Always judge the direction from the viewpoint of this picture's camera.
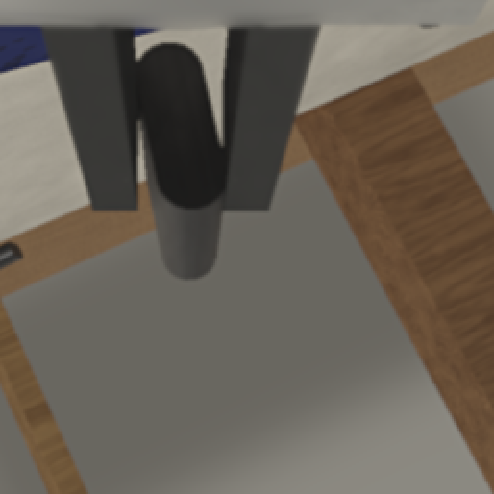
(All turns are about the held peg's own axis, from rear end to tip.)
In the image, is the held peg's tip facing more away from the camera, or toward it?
Away
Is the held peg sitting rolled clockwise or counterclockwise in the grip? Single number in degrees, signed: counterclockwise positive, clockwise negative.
+11
